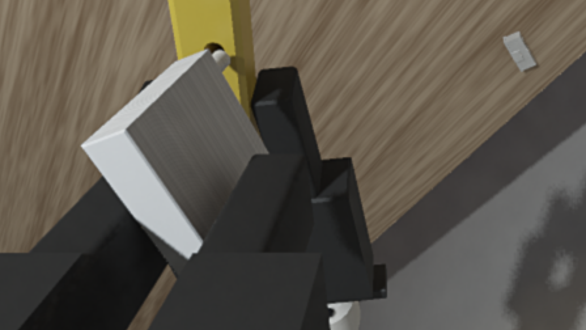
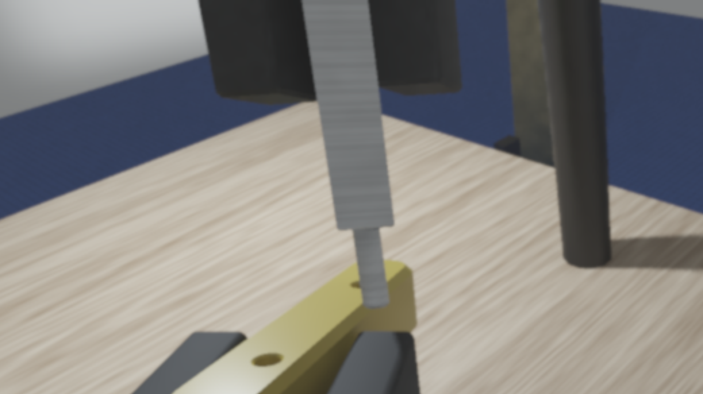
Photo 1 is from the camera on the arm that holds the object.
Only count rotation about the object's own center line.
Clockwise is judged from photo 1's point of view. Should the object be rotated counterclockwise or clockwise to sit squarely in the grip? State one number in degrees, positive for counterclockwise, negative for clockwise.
-20.7
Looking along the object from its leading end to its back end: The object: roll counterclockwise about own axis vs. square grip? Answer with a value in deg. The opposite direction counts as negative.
-20.7
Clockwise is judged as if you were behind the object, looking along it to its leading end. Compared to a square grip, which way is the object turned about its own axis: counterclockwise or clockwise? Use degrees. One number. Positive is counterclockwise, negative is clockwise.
20.7
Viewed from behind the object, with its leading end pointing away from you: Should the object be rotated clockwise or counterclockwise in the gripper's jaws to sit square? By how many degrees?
Clockwise, 20.7 degrees
